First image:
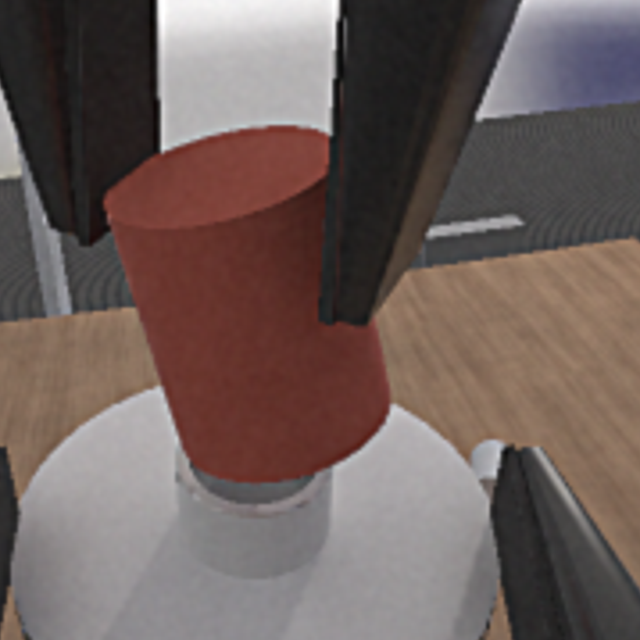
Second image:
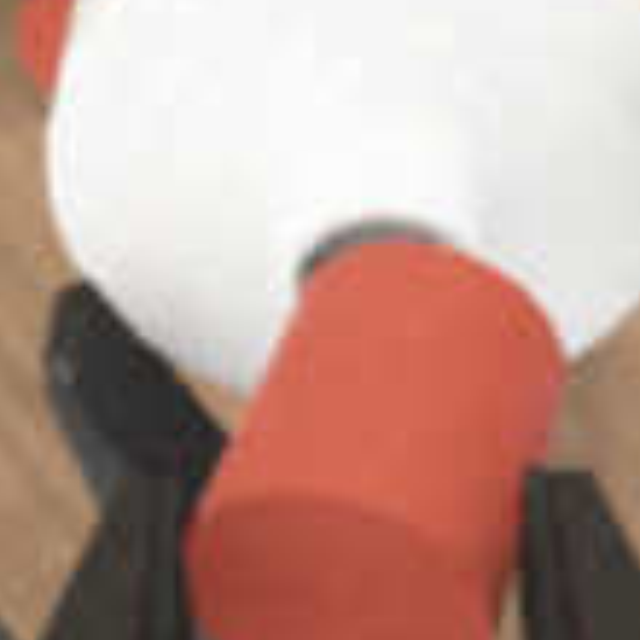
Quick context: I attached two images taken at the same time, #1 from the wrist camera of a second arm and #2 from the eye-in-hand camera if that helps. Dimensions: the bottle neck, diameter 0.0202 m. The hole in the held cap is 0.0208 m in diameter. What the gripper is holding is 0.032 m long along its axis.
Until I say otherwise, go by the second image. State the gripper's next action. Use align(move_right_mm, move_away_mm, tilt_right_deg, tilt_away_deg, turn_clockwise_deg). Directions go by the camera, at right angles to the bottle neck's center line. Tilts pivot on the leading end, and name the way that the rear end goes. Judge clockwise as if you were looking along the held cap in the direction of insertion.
align(-4.2, -0.3, 16, 4, 0)

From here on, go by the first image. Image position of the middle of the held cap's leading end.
(285, 416)

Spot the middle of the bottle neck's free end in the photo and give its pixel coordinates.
(254, 455)

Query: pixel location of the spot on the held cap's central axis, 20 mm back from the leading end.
(246, 270)

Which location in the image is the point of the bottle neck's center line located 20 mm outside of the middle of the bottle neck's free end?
(254, 335)

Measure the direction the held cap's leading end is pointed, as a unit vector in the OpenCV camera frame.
[0.23, 0.90, 0.37]

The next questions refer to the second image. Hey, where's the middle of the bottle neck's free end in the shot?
(379, 288)

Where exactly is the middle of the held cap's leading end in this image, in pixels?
(428, 353)

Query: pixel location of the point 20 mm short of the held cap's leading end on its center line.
(372, 504)

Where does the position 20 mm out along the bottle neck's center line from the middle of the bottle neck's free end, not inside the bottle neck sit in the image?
(385, 440)

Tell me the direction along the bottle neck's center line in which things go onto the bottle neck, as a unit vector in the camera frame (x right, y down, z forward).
[-0.04, -0.57, 0.82]

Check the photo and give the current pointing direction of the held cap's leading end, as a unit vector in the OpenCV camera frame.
[0.24, -0.51, 0.83]

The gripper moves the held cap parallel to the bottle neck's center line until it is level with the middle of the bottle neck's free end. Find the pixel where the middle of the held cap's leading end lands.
(424, 288)

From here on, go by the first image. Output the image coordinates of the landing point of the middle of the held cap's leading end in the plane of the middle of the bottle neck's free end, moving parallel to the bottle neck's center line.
(284, 467)
